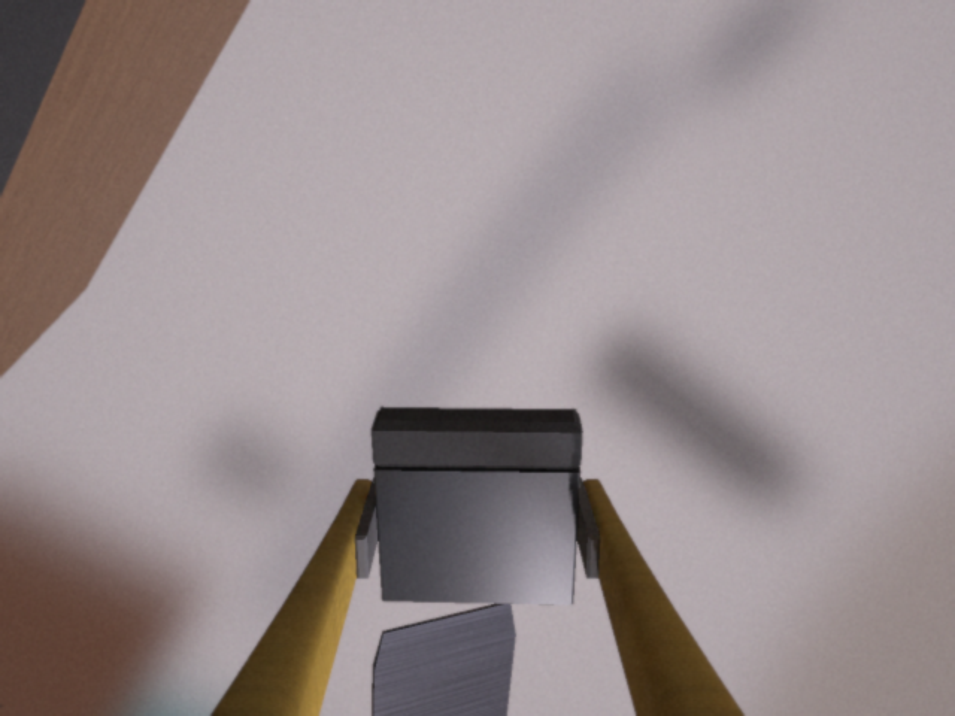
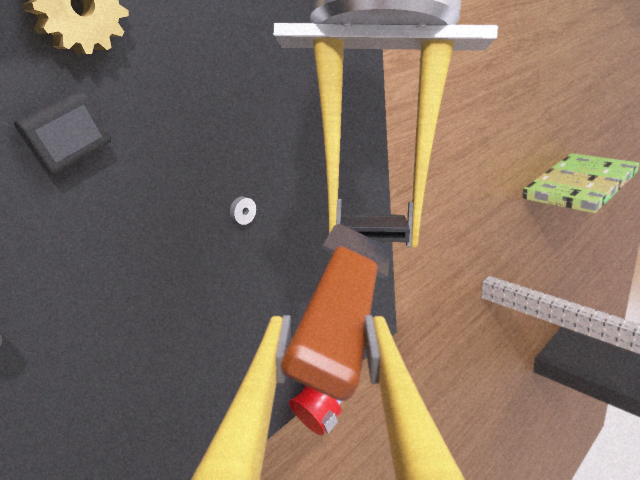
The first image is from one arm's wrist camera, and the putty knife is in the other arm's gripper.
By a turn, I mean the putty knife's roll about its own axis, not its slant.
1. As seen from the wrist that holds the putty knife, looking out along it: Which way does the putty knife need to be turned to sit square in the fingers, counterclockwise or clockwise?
counterclockwise
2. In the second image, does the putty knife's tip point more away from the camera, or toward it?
away
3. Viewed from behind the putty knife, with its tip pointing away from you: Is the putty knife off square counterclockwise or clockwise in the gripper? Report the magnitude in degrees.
clockwise, 24 degrees
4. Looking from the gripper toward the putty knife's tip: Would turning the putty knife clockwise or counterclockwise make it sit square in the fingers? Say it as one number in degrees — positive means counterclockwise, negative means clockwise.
24
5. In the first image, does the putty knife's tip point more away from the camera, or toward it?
toward
